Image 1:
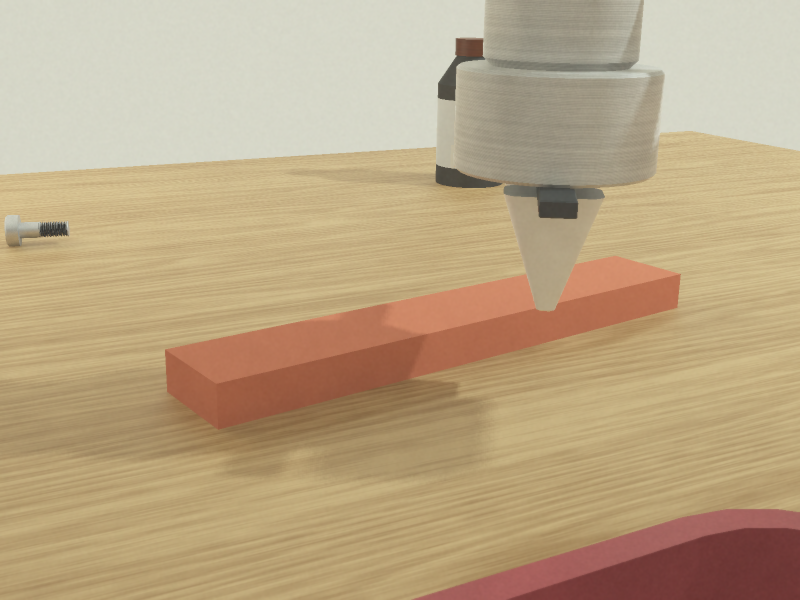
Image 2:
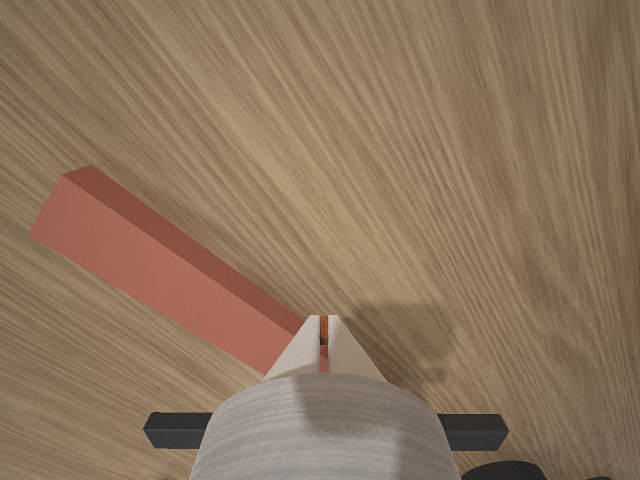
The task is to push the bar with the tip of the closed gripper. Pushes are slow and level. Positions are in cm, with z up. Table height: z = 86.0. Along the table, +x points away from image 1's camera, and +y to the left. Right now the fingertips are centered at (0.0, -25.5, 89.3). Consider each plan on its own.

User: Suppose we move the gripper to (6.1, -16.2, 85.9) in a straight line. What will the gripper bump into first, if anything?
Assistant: The bar

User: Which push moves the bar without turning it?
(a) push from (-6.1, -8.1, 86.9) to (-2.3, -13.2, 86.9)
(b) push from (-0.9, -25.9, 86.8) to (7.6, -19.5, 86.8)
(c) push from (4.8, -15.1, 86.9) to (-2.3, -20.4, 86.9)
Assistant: (a)

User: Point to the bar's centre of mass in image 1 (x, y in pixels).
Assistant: (455, 325)

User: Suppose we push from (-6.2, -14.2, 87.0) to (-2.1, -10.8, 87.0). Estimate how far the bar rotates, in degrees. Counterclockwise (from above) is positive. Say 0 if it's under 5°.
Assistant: -15

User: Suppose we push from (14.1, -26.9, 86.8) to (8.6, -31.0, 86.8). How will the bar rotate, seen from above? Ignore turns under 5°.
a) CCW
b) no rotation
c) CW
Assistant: c

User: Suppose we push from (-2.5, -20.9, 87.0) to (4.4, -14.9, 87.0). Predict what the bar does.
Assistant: It slides, and turns clockwise by about 30° (seen from above).

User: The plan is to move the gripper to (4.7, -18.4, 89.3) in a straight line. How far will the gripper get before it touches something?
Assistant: All the way

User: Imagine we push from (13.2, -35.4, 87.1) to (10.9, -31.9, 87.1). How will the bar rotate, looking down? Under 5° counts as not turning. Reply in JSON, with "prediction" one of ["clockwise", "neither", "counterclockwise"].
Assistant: {"prediction": "neither"}

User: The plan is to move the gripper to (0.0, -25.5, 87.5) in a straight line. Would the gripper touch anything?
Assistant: No

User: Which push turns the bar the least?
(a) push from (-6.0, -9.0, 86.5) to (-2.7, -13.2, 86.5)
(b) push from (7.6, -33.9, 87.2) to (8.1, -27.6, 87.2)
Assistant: (a)

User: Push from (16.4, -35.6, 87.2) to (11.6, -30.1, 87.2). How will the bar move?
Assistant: It slides along with almost no turn.

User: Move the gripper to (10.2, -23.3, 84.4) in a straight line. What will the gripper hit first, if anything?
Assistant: The bar
